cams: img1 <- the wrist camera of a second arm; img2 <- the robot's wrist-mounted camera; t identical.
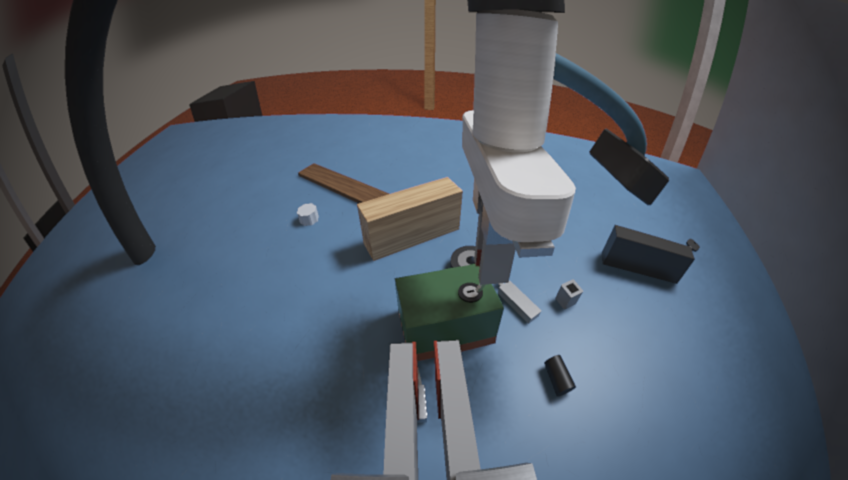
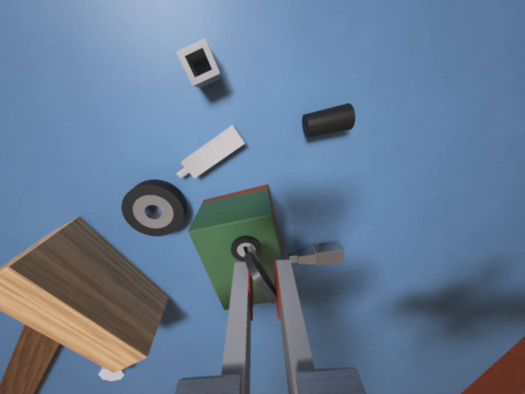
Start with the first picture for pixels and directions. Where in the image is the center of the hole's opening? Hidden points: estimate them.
(470, 291)

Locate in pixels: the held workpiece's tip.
(477, 291)

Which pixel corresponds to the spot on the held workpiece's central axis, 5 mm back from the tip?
(479, 288)

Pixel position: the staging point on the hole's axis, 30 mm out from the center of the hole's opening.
(473, 265)

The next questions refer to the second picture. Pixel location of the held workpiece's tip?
(250, 247)

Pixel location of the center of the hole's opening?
(246, 250)

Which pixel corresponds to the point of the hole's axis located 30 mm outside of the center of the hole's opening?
(244, 287)

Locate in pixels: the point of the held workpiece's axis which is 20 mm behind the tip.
(255, 262)

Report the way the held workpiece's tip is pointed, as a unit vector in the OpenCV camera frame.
[-0.20, -0.16, 0.97]

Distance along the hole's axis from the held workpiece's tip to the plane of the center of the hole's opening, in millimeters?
3 mm

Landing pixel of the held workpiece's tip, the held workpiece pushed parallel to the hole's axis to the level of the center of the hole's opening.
(250, 244)

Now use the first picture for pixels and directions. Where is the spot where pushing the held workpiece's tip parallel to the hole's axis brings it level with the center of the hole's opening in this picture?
(476, 294)

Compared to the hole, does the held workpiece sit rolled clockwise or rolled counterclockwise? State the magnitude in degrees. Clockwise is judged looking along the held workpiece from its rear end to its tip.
Hard to tell from this view: probably between 14° counterclockwise and 45° counterclockwise. I'd look again from closer, or from another side.

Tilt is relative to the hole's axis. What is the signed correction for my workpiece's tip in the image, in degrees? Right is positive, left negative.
18°

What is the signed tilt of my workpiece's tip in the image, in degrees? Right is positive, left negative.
-18°

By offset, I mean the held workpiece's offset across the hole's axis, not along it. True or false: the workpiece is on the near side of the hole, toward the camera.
True

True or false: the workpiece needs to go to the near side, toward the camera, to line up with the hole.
False

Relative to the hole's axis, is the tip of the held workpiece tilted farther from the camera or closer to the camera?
Farther

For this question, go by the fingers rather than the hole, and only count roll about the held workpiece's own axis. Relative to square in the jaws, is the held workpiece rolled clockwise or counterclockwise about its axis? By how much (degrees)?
Can't tell exactly from this view: somewhere between 11° counterclockwise and 42° counterclockwise. A closer look or another angle would help.

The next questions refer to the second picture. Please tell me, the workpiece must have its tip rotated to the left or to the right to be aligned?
To the right.

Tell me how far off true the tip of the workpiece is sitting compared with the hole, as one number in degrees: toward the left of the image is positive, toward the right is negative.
9°

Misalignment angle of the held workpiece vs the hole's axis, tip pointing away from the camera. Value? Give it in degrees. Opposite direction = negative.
17

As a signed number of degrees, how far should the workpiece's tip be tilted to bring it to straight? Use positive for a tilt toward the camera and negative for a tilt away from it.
+17°
